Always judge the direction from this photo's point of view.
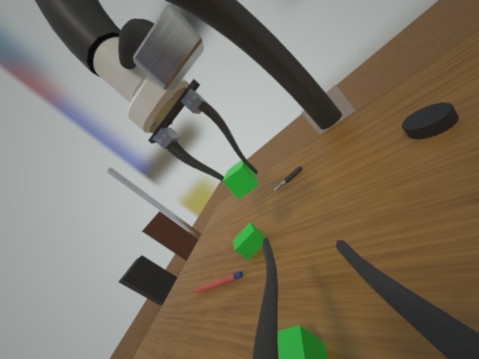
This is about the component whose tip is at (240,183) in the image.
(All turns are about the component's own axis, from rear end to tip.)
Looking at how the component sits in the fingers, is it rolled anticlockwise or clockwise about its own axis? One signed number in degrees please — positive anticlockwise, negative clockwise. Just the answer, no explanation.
-7.7
